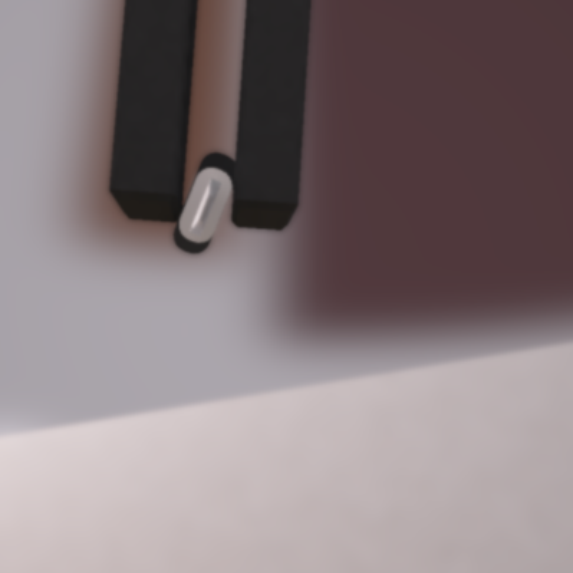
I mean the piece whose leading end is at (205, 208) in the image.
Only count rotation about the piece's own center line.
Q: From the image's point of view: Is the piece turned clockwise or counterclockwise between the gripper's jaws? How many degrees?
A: Clockwise, 17.7°
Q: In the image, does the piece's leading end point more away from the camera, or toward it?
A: Toward
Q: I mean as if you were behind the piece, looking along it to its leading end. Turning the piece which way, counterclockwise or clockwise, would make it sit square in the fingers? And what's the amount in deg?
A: Clockwise, 17.7°
